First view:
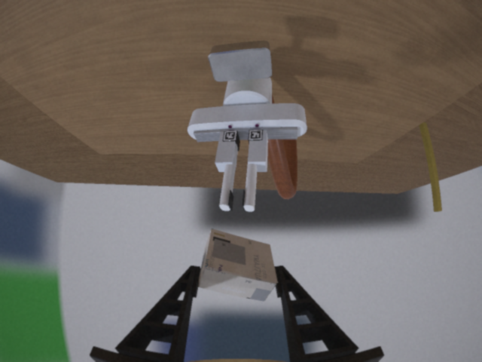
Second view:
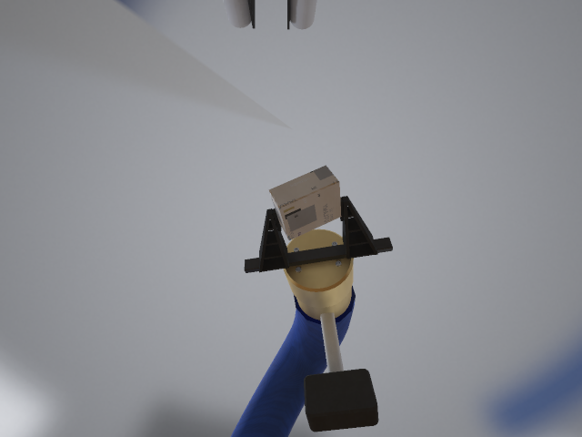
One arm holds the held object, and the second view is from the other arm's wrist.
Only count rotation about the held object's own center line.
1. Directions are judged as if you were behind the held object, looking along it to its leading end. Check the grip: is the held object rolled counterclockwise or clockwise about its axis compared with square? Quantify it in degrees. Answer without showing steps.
Clockwise, 19 degrees
